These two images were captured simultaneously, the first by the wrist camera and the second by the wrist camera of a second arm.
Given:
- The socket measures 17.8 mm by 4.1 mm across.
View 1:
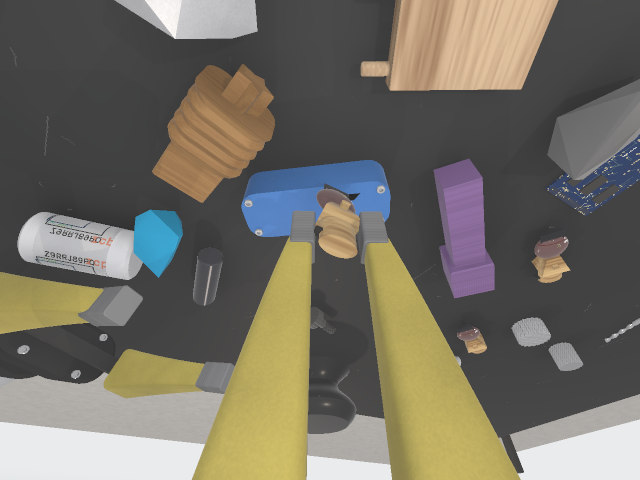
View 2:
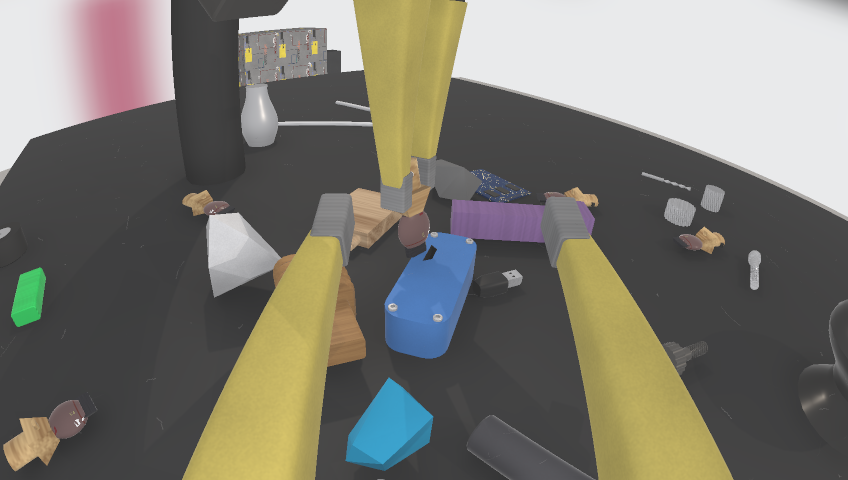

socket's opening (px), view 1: (343, 198)
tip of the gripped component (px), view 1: (335, 190)
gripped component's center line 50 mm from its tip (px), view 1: (337, 239)
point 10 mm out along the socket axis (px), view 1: (345, 208)
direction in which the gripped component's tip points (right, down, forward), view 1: [0.02, -0.54, 0.84]
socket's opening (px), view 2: (430, 253)
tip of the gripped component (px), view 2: (418, 253)
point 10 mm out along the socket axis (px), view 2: (431, 238)
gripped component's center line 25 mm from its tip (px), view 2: (411, 214)
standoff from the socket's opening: 1.1 mm
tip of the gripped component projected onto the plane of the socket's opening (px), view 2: (418, 255)
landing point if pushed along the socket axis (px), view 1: (335, 189)
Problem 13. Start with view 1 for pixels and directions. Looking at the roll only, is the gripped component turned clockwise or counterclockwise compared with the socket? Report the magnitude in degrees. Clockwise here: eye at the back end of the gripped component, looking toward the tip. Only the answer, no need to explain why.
clockwise, 33 degrees
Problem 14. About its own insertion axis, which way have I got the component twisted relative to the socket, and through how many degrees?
Clockwise, through 33 degrees.
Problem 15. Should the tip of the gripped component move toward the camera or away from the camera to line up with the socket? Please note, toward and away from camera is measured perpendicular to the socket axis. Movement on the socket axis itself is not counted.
away
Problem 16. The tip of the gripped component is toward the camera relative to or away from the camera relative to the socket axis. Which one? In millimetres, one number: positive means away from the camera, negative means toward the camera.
-6.4
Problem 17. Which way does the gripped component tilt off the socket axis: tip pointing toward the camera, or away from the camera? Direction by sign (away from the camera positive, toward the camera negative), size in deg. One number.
11
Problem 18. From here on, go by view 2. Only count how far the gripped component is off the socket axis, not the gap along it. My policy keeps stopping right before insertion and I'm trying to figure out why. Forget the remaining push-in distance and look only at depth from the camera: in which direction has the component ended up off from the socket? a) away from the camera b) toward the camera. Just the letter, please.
b
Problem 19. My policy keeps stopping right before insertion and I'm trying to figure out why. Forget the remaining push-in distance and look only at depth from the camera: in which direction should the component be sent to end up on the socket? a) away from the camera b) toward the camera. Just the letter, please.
a
